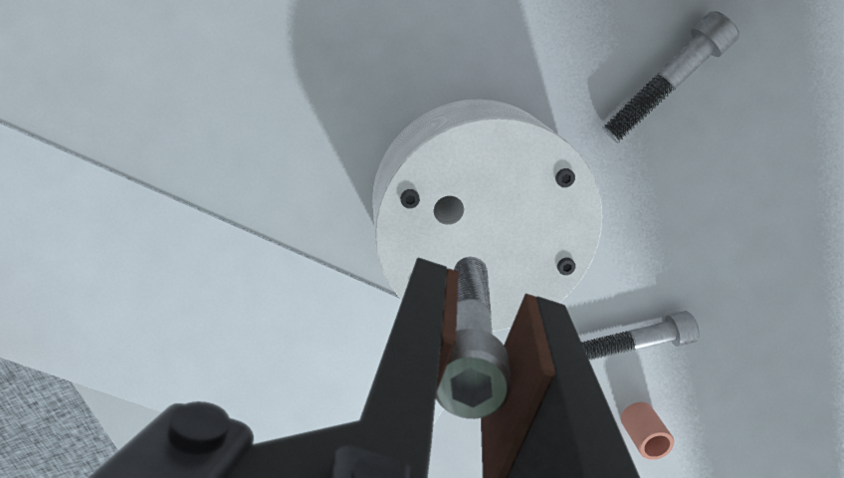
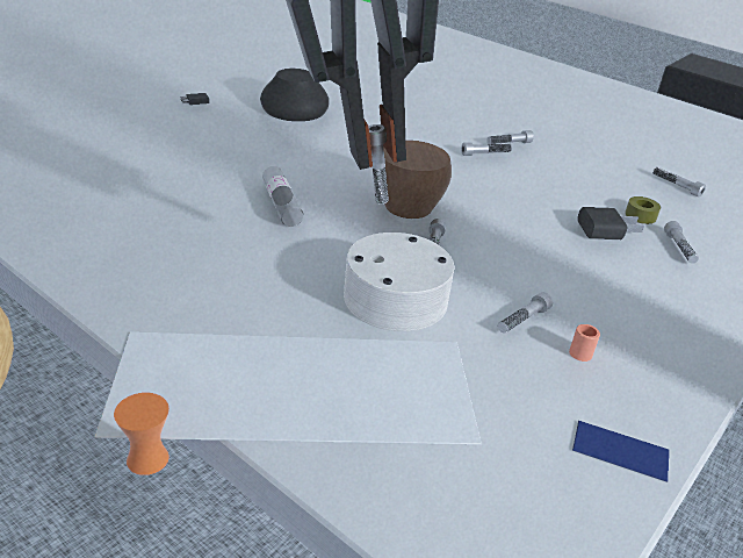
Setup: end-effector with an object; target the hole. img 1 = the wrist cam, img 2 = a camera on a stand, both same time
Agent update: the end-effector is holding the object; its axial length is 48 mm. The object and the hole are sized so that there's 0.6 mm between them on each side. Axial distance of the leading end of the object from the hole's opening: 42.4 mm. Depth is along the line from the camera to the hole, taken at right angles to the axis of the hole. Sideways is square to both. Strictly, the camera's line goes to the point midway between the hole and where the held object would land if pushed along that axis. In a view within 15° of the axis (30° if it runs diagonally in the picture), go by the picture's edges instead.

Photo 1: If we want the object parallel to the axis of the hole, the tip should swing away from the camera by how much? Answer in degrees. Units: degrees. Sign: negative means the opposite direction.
-7

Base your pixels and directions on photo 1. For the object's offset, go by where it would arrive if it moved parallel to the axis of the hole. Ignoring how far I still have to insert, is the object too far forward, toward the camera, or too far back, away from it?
It's too far forward.

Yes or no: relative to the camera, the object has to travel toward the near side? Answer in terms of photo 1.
No

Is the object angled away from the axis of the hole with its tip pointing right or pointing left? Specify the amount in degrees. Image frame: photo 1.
right, 8°

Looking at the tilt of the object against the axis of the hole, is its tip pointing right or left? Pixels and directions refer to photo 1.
right

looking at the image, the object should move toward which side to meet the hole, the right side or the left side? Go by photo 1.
the right side

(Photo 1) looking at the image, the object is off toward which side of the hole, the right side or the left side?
the left side
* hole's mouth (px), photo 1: (448, 210)
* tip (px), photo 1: (470, 271)
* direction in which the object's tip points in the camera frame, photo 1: [0.07, -0.32, 0.94]
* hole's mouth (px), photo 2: (377, 258)
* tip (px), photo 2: (382, 200)
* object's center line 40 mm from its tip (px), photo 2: (376, 141)
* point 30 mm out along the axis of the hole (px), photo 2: (382, 218)
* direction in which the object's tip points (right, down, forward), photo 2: [0.09, 0.80, 0.60]
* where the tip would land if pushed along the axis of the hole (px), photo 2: (375, 259)
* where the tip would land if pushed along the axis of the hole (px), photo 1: (445, 209)
